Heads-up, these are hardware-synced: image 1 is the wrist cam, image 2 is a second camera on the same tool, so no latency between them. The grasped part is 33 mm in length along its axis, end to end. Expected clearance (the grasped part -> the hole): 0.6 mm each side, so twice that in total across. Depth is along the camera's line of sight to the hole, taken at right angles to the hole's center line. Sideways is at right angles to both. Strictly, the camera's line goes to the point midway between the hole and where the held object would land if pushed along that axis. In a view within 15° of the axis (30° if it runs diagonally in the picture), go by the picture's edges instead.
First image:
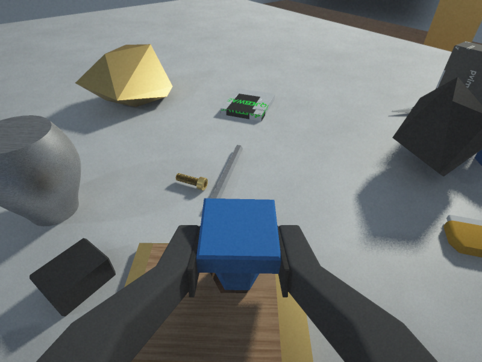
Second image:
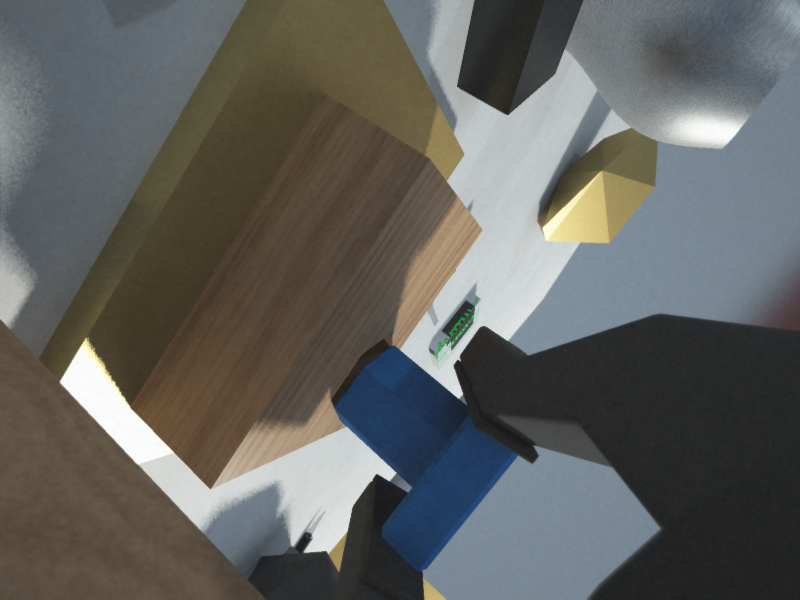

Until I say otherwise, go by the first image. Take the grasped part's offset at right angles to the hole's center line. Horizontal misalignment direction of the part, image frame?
right

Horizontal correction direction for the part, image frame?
left

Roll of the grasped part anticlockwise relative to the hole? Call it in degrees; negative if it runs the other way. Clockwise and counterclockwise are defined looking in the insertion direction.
1

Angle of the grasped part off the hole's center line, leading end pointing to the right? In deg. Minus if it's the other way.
-2

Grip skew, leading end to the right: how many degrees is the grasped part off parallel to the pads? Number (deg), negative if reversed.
-2

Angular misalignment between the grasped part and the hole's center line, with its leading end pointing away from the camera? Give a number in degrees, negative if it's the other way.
1
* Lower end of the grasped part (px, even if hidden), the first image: [237, 271]
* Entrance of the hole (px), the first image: [234, 273]
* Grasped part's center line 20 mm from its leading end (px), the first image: [238, 245]
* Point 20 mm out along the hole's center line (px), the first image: [233, 246]
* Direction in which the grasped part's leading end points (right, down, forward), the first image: [-0.03, 0.74, 0.67]
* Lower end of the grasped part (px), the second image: [365, 382]
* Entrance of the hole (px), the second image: [364, 373]
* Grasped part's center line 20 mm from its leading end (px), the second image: [435, 444]
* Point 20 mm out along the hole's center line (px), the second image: [436, 431]
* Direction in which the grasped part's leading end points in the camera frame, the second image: [-0.75, -0.59, 0.29]
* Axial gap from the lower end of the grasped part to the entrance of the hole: 1.4 mm
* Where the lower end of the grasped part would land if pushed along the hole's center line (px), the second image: [360, 378]
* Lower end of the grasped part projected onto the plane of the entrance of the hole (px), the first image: [237, 273]

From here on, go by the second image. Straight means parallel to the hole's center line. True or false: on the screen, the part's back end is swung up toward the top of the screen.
False

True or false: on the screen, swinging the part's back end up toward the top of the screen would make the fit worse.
False

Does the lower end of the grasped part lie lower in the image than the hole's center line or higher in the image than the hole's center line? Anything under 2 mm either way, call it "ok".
ok

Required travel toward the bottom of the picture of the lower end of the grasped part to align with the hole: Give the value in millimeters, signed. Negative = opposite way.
-1.4
